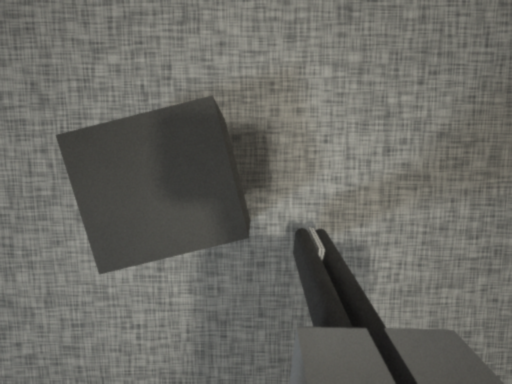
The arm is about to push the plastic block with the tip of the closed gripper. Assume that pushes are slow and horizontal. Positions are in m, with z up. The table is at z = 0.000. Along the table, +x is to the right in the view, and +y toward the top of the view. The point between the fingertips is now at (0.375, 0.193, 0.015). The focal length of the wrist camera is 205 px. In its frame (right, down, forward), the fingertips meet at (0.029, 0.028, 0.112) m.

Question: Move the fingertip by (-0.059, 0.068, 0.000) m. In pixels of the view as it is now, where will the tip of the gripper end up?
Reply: (198, 114)

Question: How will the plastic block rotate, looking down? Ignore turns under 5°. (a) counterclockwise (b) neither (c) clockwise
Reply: a
